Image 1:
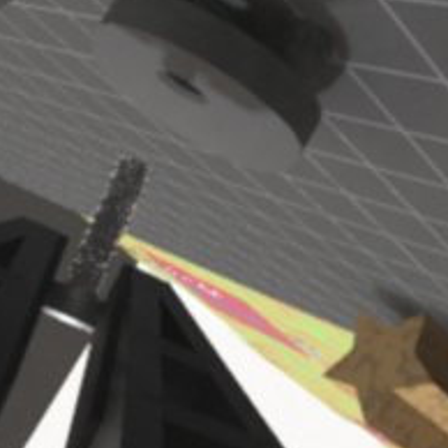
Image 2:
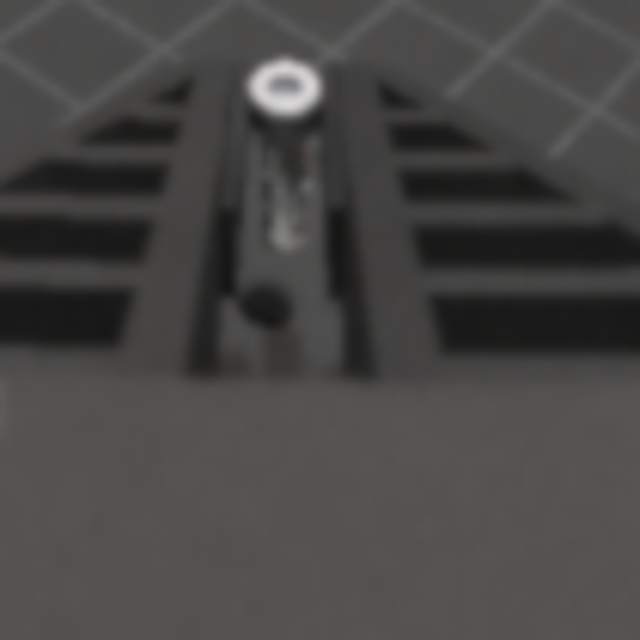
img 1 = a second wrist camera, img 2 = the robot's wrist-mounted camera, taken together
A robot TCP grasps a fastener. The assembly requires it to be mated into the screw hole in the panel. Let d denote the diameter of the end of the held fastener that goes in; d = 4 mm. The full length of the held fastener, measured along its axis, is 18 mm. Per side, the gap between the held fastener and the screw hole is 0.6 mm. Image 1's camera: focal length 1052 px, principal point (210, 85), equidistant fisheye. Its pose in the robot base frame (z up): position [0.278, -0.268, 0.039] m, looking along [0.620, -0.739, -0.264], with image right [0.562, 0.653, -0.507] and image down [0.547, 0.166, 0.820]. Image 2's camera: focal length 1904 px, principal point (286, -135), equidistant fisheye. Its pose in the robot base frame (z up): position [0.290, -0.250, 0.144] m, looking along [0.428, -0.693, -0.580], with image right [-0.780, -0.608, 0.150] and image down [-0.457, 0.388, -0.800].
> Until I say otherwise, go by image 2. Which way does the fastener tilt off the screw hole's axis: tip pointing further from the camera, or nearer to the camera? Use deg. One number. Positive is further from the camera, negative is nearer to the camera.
1.6

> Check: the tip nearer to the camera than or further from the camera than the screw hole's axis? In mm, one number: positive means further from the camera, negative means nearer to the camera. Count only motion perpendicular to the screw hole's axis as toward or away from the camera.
-0.3

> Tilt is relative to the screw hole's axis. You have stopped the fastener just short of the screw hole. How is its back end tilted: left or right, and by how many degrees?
Left, 7.7°

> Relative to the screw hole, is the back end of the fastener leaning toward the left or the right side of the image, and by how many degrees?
Toward the left side, 7.7 degrees
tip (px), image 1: (136, 162)
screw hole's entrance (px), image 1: (182, 87)
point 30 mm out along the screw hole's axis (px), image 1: (34, 326)
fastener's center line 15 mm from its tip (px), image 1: (78, 292)
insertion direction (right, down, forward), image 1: [0.51, -0.82, 0.26]
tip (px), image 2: (282, 236)
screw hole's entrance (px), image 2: (267, 302)
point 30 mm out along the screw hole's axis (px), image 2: (319, 66)
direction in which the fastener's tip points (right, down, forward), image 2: [-0.01, 0.81, 0.59]
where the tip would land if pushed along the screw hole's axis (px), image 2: (267, 305)
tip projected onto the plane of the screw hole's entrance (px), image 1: (183, 87)
